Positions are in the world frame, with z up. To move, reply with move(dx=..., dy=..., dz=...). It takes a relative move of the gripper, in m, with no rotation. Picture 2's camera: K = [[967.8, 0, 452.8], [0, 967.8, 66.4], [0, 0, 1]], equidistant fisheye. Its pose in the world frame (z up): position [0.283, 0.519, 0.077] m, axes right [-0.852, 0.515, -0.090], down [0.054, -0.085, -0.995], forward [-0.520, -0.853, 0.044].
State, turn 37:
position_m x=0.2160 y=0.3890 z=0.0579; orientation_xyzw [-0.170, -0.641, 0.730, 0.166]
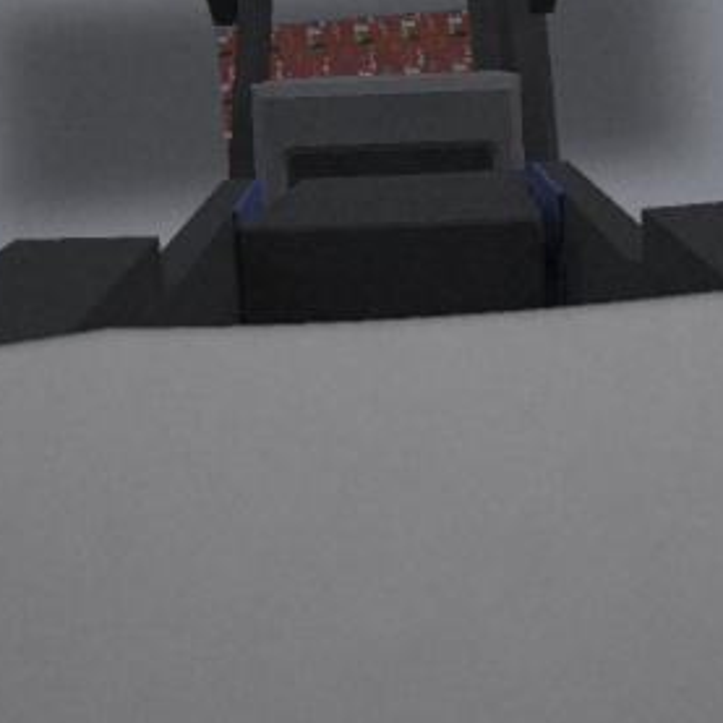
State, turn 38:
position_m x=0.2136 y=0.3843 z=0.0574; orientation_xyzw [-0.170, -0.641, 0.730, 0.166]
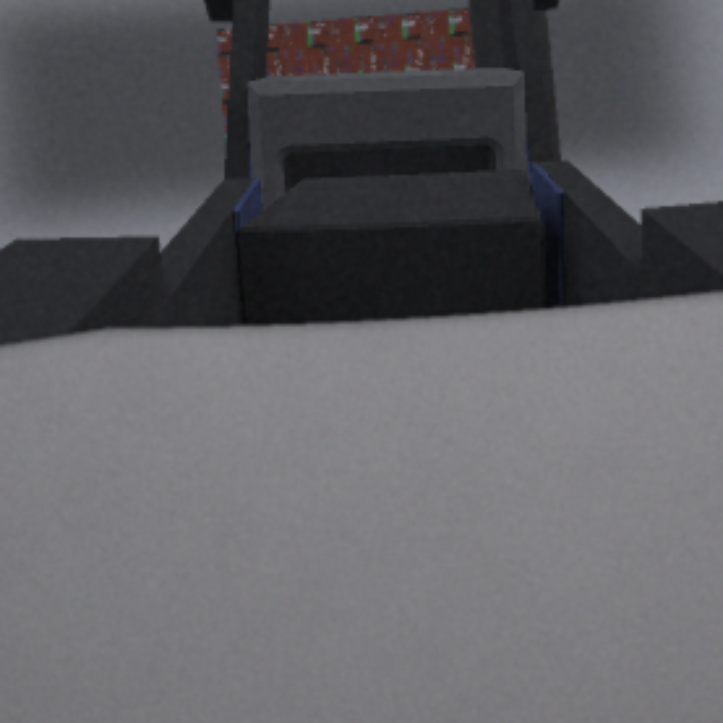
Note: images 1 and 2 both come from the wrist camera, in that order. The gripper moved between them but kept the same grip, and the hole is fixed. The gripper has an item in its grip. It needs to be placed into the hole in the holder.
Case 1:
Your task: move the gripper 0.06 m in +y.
move(dx=0.0000, dy=0.0600, dz=0.0000)
